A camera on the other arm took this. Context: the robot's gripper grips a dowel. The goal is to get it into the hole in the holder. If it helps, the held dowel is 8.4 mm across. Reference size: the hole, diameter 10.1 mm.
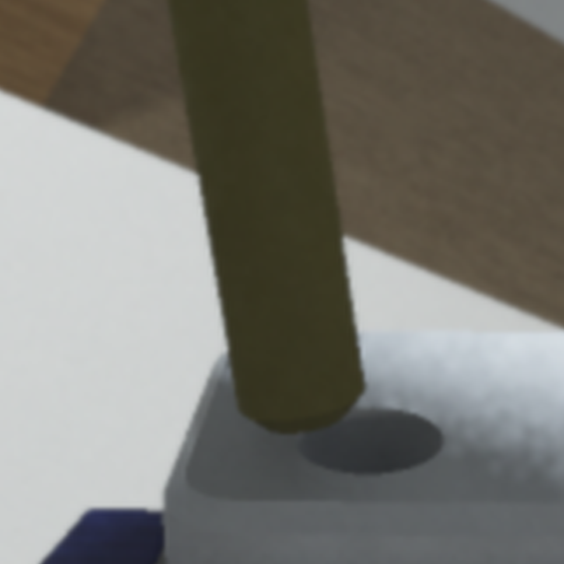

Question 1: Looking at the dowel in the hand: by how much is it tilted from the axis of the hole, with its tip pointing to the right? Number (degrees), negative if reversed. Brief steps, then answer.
Tip at (305, 418)
20 mm back along its center line: (256, 116)
If it were straight, that would be at (300, 118)
The difference has a component of 45.2 px to the left
At about 16.39 px/mm, that's 45.2 / 16.39 = 2.8 mm
Its rear end leans asin(2.8 / 20) = 8° that way, so its tip points to the right
Final answer: +8

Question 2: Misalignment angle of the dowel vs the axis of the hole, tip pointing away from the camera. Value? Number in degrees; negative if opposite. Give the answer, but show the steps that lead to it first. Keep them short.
If it were straight, the dowel would be seen about 64° from end-on
It's seen about 71° from end-on
Its rear end leans 71 - 64 = 7° further from the camera, so its tip points nearer to the camera
Final answer: -7

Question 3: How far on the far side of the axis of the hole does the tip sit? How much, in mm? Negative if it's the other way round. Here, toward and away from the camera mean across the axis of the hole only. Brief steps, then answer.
Tip at (305, 418), hole at (369, 438)
Gap along the axis ≈ 2.7 mm
Pushed straight in, it lands at (306, 455)
Its miss has a component of 15.4 px nearer to the camera
Scale that way ≈ 6.83 px/mm
Offset = 15.4 / 6.83 = 2.3 mm
Final answer: -2.3
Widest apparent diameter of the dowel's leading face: 84 px
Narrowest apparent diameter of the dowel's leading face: 27 px
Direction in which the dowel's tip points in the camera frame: [0.13, 0.97, 0.21]
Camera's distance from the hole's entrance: 9.0 cm
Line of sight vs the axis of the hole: 63°
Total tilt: 10°
